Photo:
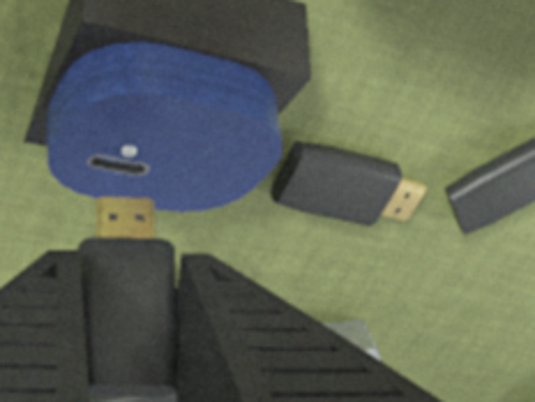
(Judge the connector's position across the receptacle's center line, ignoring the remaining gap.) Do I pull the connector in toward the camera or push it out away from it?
Push it out away from the camera, 2.1 mm.
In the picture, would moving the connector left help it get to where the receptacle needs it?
Yes
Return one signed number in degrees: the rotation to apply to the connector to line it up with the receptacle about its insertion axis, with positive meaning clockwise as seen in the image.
16.2
